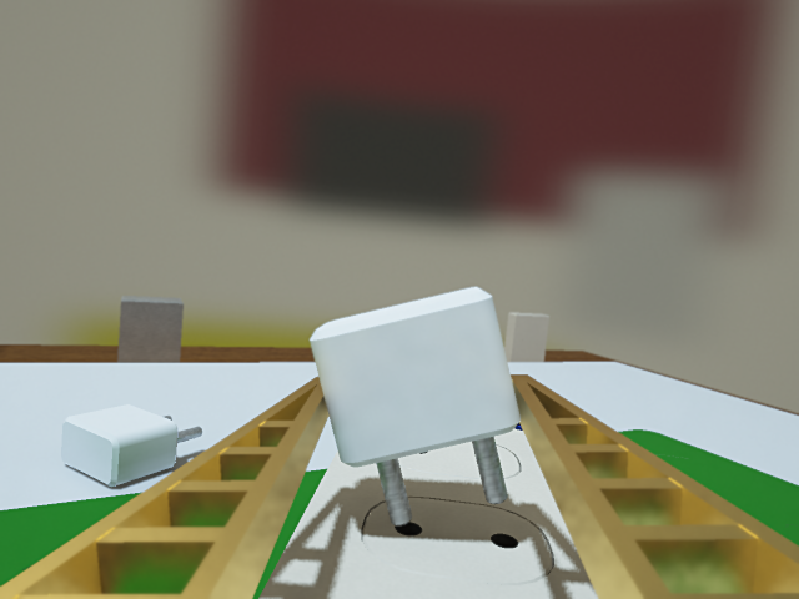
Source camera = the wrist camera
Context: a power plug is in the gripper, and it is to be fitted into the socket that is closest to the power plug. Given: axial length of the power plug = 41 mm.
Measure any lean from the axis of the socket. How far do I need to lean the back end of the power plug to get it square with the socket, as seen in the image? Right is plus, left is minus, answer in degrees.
20°
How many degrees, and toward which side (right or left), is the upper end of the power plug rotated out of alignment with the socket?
20° to the left
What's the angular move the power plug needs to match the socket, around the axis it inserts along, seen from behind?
2 degrees clockwise
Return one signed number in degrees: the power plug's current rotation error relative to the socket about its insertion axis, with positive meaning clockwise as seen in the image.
-2
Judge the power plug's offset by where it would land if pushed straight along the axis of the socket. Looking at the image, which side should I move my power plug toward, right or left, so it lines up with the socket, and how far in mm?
Right, 2 mm
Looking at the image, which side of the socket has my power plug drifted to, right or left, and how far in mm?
Left, 2 mm
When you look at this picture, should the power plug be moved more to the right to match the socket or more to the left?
right
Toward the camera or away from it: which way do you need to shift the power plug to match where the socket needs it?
Away
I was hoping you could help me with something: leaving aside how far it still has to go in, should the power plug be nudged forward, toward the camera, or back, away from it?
back
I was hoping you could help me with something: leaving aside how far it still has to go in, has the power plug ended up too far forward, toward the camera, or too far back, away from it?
forward
